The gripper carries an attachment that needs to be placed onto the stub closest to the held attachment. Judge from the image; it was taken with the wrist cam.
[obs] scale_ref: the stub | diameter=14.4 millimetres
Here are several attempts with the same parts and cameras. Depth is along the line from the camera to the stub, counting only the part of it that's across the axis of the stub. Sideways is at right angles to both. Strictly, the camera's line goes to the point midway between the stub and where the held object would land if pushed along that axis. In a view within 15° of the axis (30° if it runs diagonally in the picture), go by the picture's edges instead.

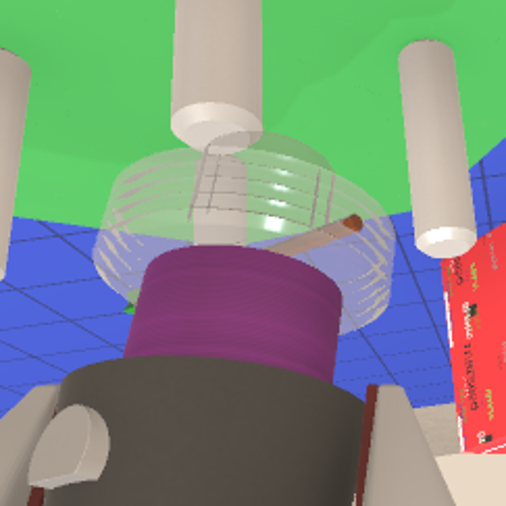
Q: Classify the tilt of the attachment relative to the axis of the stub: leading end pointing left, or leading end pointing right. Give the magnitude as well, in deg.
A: right, 9°
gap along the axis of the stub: 12 mm

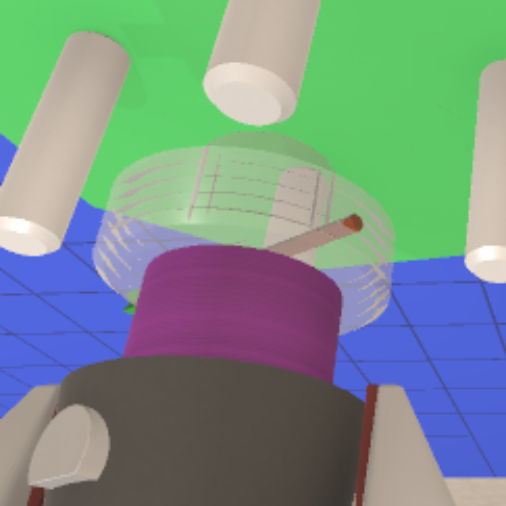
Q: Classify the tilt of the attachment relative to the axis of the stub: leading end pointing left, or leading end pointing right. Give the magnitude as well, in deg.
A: left, 2°
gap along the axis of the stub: 13 mm

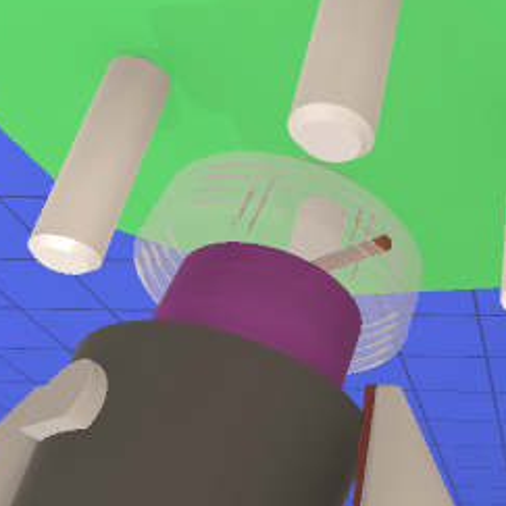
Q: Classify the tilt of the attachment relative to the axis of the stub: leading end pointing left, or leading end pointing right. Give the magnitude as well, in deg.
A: right, 8°
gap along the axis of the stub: 13 mm

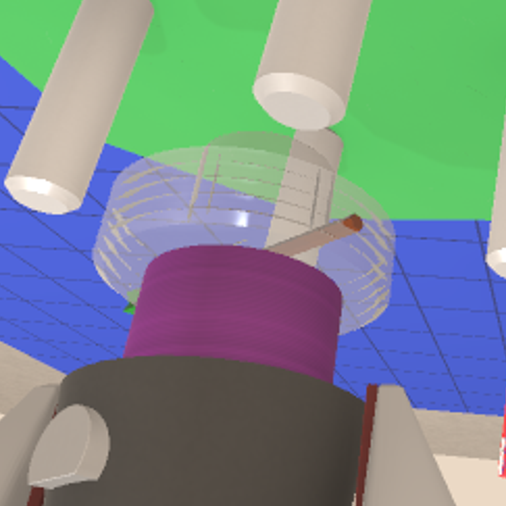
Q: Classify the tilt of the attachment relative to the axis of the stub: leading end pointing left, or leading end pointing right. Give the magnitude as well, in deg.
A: left, 4°
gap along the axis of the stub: 11 mm

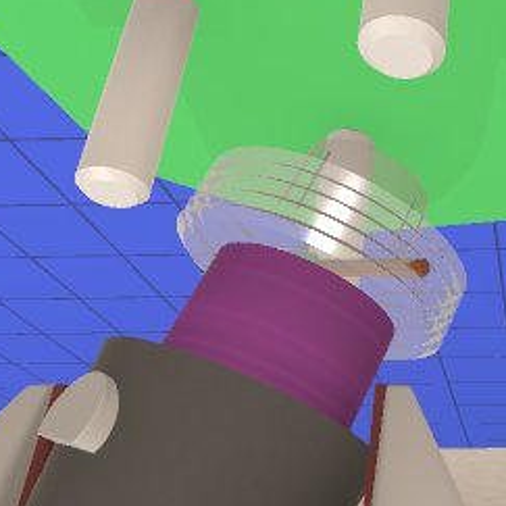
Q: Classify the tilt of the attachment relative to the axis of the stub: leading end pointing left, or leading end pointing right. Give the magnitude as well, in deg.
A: right, 19°
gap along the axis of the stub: 24 mm

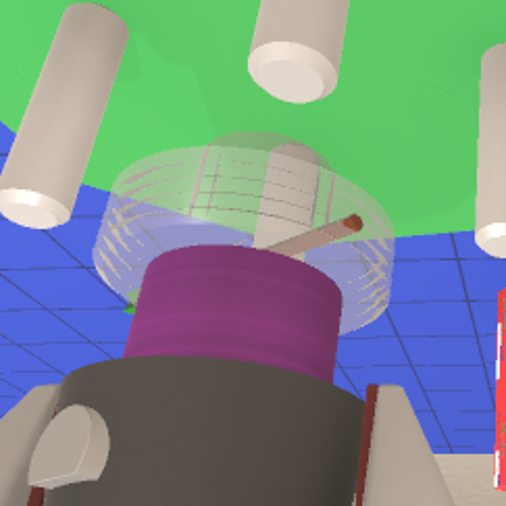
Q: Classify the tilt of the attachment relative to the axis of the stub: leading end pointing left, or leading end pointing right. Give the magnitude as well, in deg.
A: 0°
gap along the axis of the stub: 19 mm

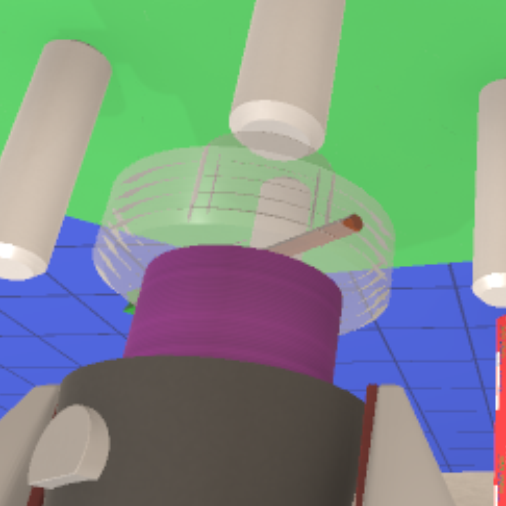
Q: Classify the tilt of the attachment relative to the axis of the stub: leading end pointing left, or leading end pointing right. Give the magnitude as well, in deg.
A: 0°
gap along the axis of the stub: 5 mm

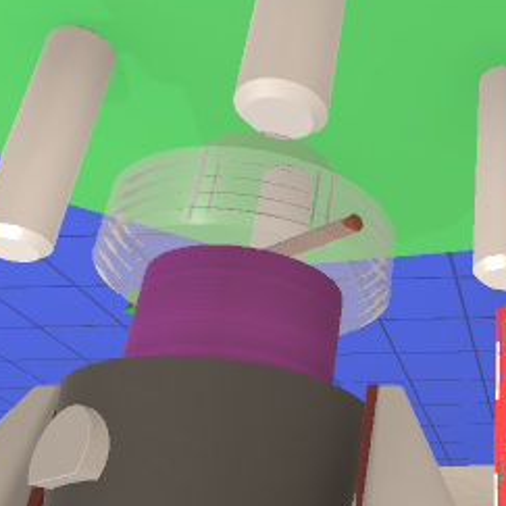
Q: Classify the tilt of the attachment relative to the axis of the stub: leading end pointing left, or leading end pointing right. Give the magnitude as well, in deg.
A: 0°
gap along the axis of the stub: 10 mm
